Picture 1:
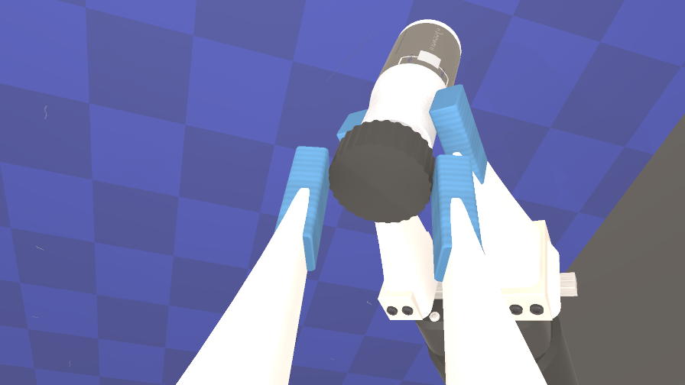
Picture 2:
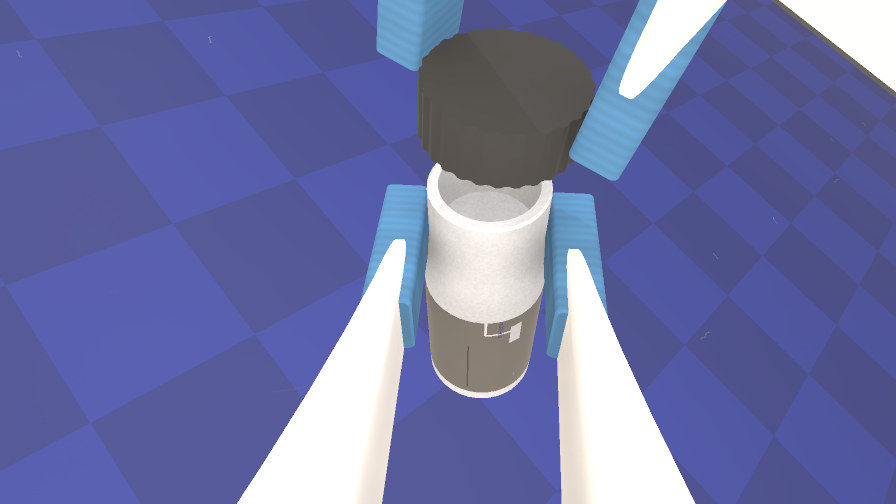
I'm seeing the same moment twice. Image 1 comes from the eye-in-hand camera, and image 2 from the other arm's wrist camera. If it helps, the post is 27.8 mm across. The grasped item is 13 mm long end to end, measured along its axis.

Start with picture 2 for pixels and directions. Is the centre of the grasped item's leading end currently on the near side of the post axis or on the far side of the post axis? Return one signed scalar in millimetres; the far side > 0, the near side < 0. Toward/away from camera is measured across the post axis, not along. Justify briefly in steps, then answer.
Picture 2: leading end at [499, 130], post at [489, 183]
Picture 1: leading end at [385, 161], post at [392, 145]
Let g be the gap along the axis, d the offset away from picture 2's camera, and s the offset to the right in picture 2
s ≈ 1.3 mm
In picture 2 it looks 10.9 mm out along the axis: 0.72 g + 0.7 d = 10.9
In picture 1 it looks 5.8 mm out along the axis: 0.63 g - 0.61 d - 0.48 s = 5.8
Solving: g = 12.7 mm, d = 2.5 mm
=> 2.5
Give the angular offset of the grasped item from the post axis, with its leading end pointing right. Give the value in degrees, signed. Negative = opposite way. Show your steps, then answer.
Leading end at [499, 130]
10 mm back along its center line: [505, 89]
If it were straight, that would be at [501, 89]
The difference has a component of 3.4 px right
At about 5.22 px/mm, that's 3.4 / 5.22 = 0.7 mm
Its back end leans asin(0.7 / 10) = 4° that way, so its leading end points left
=> -4
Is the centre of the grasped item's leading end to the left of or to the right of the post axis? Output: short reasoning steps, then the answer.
Leading end at [499, 130], post at [489, 183]
Gap along the axis ≈ 12.7 mm
Pushed straight on, it lands at [496, 175]
Its miss has a component of 5.9 px right
Scale that way ≈ 4.53 px/mm
Offset = 5.9 / 4.53 = 1.3 mm
=> right
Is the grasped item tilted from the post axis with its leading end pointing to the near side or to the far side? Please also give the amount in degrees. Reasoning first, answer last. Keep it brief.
If it were straight, the grasped item would be seen about 51° from end-on
It's seen about 51° from end-on
Its back end leans 51 - 51 = 0°
=> 0 deg
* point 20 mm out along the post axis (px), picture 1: [379, 182]
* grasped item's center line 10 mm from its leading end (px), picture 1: [380, 180]
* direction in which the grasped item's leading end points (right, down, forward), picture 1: [0.24, -0.66, 0.71]
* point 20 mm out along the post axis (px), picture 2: [493, 108]
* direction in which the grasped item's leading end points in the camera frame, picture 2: [-0.05, 0.62, 0.78]
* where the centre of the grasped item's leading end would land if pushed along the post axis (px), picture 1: [393, 139]
